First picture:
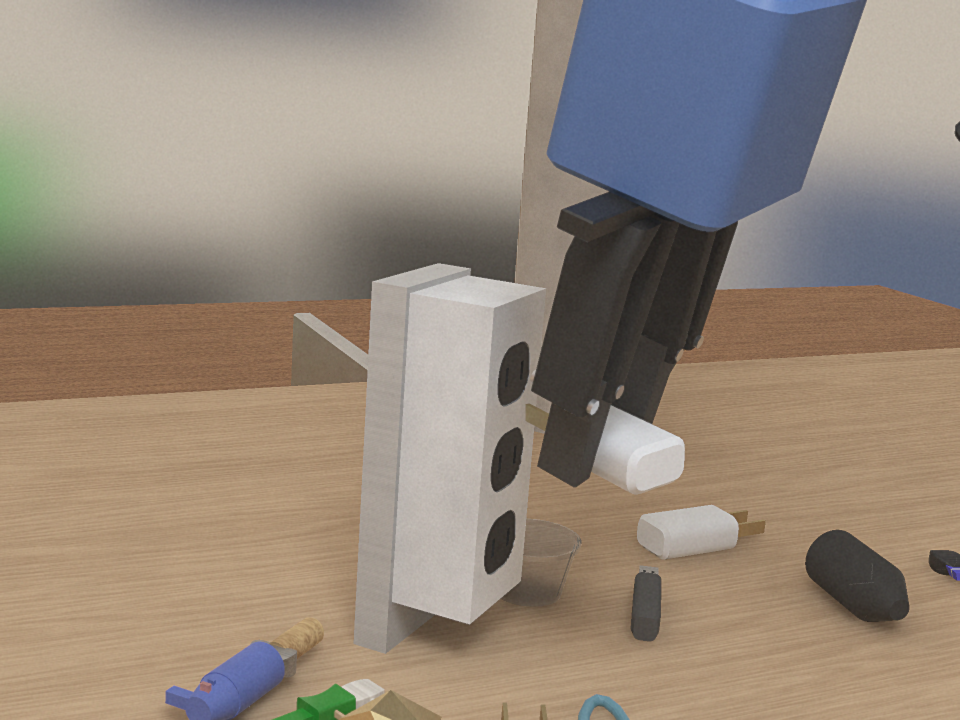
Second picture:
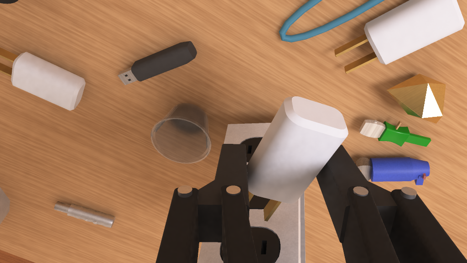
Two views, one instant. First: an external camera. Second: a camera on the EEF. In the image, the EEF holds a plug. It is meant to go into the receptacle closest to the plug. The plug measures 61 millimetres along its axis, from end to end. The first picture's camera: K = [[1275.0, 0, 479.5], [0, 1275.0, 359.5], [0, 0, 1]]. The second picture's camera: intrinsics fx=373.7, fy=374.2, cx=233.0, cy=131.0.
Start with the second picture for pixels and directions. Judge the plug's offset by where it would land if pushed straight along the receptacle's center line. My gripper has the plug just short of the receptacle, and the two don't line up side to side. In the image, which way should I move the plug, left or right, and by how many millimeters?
Left, 3.9 mm
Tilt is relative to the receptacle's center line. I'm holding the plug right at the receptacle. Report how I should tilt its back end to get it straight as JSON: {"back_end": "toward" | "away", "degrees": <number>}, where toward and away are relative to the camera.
{"back_end": "away", "degrees": 6}
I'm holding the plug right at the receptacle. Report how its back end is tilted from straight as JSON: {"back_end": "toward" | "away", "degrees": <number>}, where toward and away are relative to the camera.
{"back_end": "toward", "degrees": 6}
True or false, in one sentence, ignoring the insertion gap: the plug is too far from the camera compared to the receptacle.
True, it is too far from the camera.
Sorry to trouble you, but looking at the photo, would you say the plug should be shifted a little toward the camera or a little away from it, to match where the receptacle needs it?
toward
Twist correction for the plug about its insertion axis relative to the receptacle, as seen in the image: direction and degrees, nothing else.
clockwise 7°
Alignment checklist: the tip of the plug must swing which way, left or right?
right
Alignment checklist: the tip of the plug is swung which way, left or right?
left
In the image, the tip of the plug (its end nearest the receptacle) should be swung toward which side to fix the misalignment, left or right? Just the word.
right
